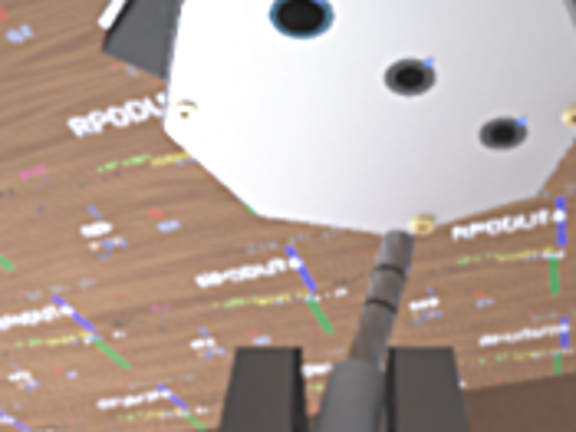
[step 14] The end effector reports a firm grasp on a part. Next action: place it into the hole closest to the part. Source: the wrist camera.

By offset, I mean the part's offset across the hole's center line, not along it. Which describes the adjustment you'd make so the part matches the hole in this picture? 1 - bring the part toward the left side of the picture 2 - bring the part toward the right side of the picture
2
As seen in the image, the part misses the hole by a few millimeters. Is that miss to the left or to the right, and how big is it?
To the left, 3 mm
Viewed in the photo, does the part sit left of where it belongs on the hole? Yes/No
Yes
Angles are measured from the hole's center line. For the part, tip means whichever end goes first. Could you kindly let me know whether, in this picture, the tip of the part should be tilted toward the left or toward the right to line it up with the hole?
The tip should be tilted toward the left.
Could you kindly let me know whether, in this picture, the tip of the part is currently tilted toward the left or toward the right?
The tip is tilted toward the right.
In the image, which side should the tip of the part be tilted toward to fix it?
Left
